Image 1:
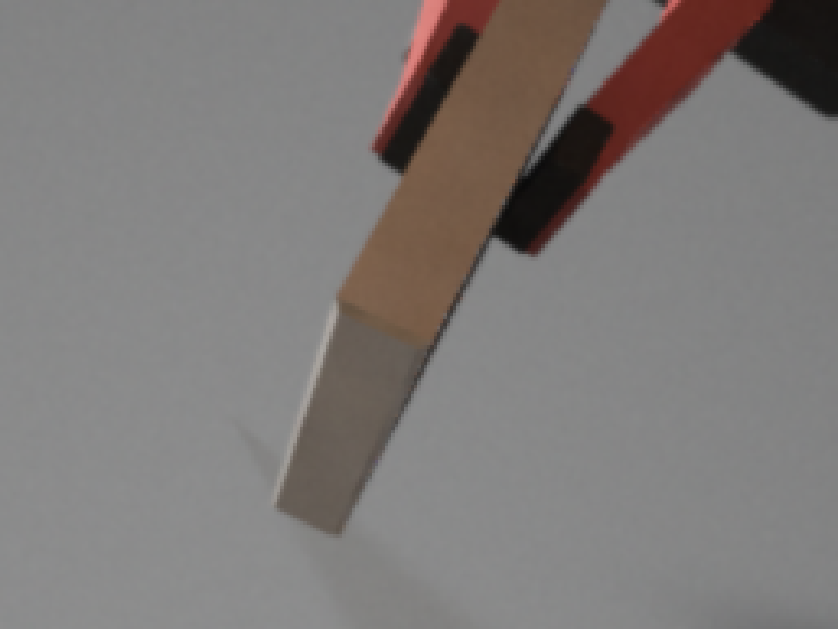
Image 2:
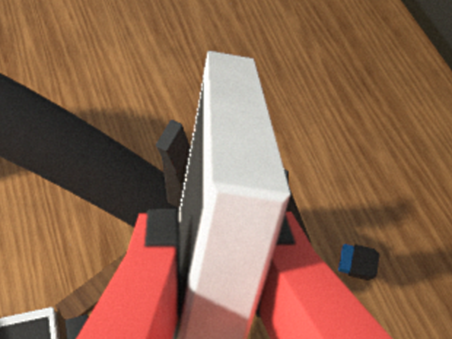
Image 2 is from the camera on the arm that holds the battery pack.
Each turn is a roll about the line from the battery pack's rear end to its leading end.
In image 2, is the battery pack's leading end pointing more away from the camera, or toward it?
Away
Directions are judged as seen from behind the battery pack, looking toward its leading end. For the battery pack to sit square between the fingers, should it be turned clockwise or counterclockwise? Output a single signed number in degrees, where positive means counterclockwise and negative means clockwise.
9
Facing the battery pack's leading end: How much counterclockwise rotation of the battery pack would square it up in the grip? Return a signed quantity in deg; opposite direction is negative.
-9
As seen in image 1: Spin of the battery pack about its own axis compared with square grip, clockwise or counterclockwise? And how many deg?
Counterclockwise, 9 degrees
